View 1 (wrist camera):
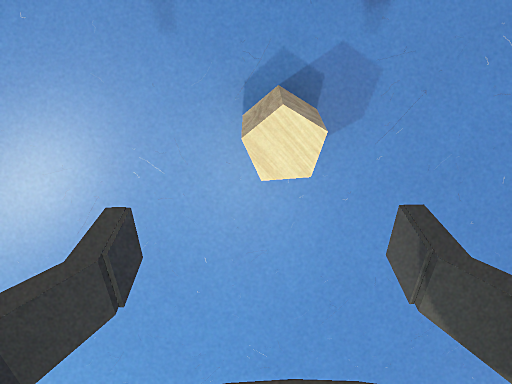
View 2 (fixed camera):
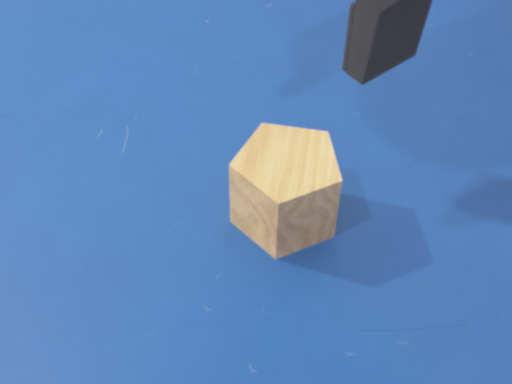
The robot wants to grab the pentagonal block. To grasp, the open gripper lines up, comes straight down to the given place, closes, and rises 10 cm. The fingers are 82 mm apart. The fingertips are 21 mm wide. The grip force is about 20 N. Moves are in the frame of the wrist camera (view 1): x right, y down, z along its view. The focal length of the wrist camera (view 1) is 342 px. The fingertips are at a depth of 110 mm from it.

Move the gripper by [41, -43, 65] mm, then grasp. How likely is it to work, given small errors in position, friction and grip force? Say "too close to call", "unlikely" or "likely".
unlikely

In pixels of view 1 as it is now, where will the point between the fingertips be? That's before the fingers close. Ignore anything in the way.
[342, 133]

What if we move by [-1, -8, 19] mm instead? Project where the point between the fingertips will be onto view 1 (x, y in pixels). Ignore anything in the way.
[260, 205]

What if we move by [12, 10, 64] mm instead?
[285, 236]

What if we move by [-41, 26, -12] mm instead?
[124, 326]
